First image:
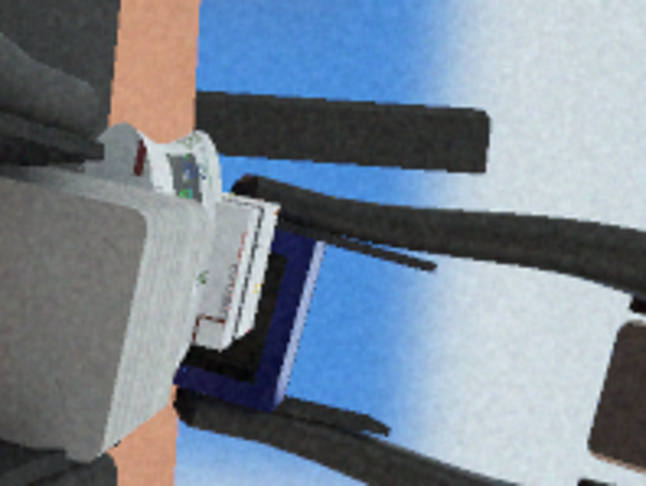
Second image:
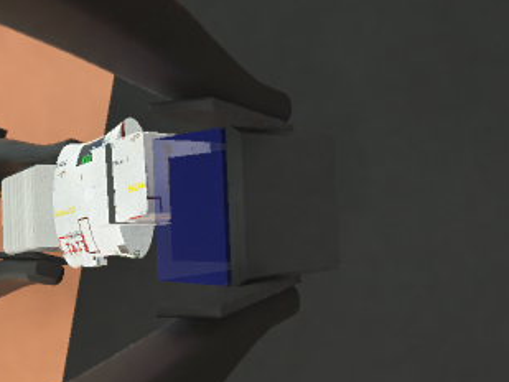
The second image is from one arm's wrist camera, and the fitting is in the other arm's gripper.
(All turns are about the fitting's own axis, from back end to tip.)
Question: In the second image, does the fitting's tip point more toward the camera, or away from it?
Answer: Toward

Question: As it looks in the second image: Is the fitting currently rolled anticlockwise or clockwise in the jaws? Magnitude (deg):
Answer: Anticlockwise, 17°
